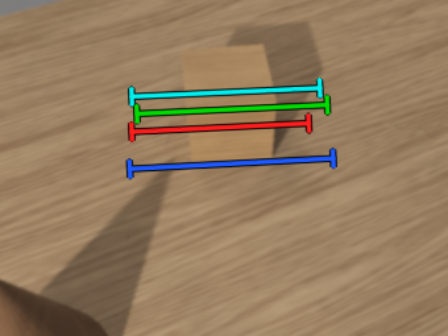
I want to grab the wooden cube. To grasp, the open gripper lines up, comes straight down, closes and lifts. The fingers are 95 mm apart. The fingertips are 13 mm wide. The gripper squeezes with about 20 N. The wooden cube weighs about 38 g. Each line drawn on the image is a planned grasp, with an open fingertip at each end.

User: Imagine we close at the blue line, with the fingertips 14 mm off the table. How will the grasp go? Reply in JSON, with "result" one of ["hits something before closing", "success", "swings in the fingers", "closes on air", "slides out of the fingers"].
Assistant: {"result": "closes on air"}
